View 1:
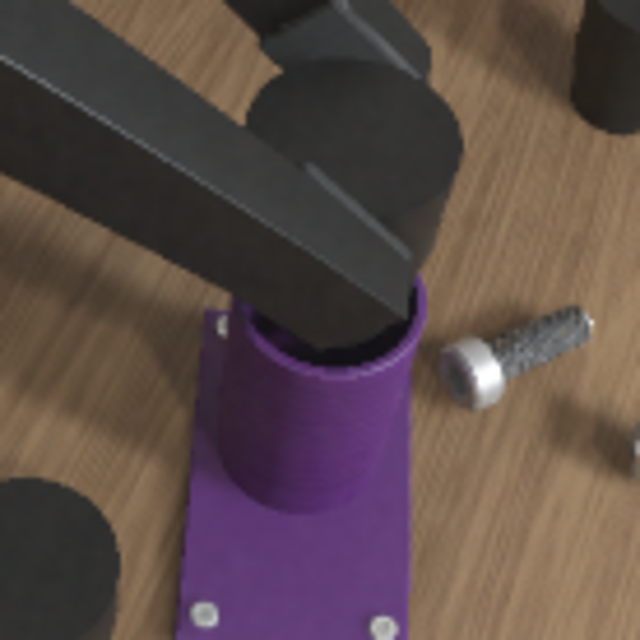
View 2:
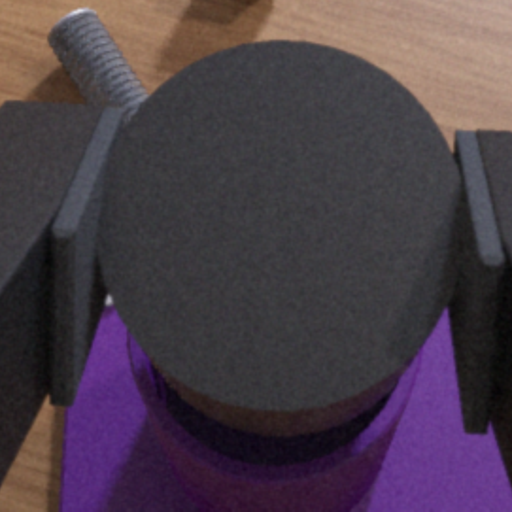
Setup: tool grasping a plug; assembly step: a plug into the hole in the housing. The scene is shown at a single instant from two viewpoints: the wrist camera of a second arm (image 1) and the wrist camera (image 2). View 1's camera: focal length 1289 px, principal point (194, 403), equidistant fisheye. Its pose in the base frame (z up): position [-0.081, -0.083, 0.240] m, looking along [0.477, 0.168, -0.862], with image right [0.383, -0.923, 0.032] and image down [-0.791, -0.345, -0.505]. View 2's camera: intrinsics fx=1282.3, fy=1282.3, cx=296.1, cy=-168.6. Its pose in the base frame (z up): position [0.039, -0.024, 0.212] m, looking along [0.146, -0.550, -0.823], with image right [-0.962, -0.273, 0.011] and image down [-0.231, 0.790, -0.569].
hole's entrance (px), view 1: (330, 292)
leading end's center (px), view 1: (330, 291)
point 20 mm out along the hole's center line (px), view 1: (344, 221)
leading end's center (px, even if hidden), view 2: (284, 315)
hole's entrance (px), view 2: (275, 318)
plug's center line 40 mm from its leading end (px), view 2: (281, 211)
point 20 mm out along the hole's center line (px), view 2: (275, 268)
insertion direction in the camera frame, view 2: [-0.01, 0.57, 0.82]
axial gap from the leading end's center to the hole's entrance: 1.7 mm
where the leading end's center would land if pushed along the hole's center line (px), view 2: (284, 319)
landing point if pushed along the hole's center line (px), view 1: (328, 297)
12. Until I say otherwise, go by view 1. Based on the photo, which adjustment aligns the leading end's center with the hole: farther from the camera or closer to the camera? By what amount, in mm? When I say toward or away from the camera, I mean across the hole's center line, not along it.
farther, 1.1 mm
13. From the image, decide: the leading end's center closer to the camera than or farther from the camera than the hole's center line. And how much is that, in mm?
closer, 1.1 mm
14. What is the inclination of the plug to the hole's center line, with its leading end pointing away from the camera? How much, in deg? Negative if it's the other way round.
-1
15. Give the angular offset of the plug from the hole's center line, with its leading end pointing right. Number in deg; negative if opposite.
+2
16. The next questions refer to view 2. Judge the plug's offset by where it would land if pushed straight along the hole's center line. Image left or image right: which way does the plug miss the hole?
Image right
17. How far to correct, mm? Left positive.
1.1 mm
